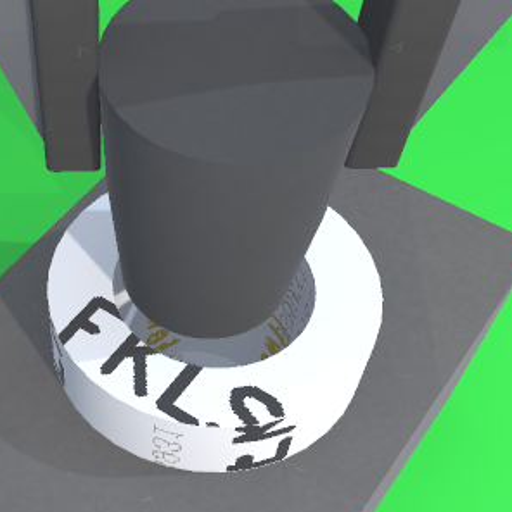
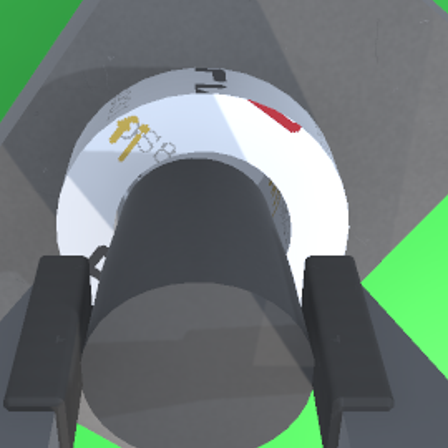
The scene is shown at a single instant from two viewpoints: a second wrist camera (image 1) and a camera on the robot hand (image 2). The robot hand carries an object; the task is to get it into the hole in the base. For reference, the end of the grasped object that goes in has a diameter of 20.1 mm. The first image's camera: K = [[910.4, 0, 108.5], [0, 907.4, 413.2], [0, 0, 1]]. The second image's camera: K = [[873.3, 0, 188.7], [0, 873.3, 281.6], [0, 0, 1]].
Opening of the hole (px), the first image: (213, 284)
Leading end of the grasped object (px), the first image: (205, 267)
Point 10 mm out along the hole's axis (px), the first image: (223, 216)
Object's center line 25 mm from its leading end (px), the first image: (232, 77)
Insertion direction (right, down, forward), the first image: [0.01, 0.52, 0.85]
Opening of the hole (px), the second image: (202, 234)
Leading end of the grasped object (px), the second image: (195, 225)
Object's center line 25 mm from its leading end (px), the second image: (197, 366)
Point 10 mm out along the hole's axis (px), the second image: (203, 277)
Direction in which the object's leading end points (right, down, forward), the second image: [0.00, -0.57, 0.82]
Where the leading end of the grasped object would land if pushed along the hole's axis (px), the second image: (195, 222)
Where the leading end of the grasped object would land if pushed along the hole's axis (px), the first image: (204, 272)
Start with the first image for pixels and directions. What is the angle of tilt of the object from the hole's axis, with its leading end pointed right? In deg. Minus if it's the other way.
-1
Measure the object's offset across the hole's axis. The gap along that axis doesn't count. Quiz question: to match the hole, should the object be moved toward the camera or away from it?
Toward it
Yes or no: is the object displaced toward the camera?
No
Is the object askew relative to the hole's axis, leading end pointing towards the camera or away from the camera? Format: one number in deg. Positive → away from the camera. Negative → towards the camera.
4
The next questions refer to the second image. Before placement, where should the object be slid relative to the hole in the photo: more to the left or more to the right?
It should be slid more to the right.
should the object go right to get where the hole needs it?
yes
